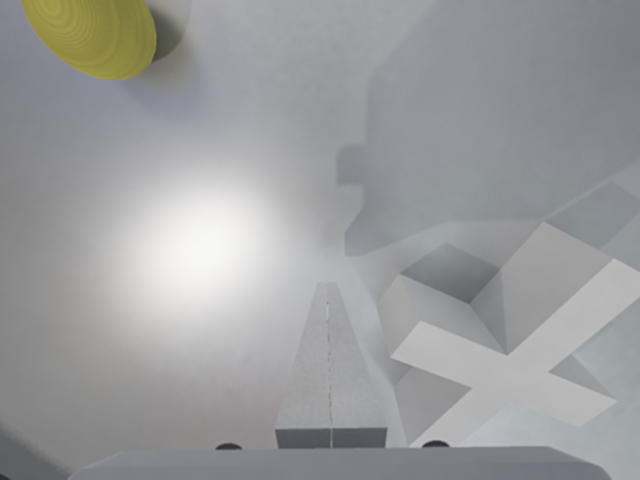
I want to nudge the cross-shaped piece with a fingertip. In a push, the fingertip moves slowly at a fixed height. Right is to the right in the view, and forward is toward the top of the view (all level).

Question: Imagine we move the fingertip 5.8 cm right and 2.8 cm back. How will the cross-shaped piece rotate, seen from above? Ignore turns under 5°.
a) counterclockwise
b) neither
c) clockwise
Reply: b

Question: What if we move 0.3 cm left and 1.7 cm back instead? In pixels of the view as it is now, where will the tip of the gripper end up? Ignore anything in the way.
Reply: (319, 322)

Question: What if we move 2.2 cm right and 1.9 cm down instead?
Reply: (371, 269)

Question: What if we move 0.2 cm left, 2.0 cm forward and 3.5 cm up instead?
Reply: (323, 310)

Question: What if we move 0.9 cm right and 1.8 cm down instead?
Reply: (345, 271)
